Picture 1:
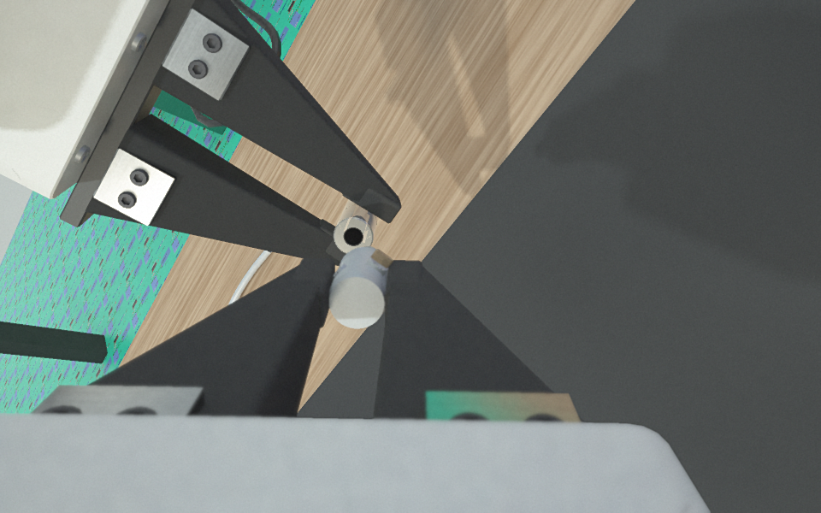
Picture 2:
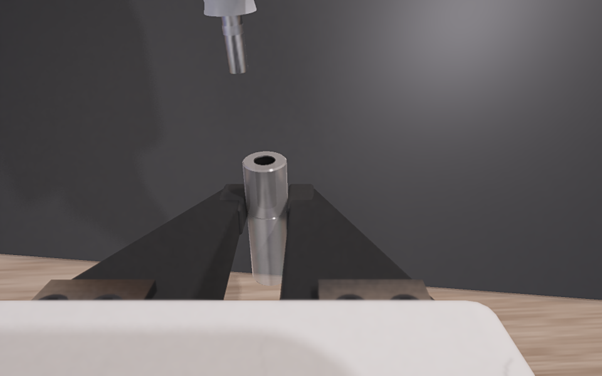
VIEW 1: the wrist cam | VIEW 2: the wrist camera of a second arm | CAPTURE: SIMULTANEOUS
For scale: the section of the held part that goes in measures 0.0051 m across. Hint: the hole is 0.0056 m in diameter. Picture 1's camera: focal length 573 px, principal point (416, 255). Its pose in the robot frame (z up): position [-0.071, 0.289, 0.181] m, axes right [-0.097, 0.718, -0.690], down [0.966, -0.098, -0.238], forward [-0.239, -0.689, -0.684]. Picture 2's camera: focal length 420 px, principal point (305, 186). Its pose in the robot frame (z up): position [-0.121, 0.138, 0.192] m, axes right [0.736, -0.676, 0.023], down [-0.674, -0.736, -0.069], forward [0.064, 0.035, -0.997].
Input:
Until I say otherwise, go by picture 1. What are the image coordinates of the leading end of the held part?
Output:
(369, 254)
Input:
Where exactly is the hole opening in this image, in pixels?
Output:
(353, 236)
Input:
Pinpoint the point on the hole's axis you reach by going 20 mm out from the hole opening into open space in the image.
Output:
(346, 258)
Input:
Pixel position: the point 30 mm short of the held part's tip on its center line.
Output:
(358, 294)
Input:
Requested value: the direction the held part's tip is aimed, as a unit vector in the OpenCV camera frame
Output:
[-0.01, -0.28, 0.96]
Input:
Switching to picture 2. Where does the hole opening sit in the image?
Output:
(264, 160)
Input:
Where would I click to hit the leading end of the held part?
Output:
(238, 71)
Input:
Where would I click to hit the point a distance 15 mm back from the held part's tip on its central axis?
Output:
(230, 8)
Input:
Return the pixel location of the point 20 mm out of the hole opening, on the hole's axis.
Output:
(260, 89)
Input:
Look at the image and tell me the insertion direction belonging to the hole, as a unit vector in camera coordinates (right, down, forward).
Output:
[0.00, 0.86, 0.51]
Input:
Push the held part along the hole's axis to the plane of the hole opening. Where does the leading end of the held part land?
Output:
(245, 153)
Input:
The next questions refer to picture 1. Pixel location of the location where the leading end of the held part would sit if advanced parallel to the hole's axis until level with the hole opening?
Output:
(374, 229)
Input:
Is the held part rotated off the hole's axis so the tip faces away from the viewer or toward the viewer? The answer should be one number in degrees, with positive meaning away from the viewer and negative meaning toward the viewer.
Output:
+3
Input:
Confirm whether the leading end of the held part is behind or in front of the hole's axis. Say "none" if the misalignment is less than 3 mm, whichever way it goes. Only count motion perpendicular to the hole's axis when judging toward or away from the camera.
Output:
In front
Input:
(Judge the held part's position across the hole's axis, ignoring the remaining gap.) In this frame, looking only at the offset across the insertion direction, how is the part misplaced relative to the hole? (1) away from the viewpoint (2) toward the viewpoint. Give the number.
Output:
2
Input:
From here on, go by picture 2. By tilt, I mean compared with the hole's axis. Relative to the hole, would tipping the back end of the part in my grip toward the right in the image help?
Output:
Yes
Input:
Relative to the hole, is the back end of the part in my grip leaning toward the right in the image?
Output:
No
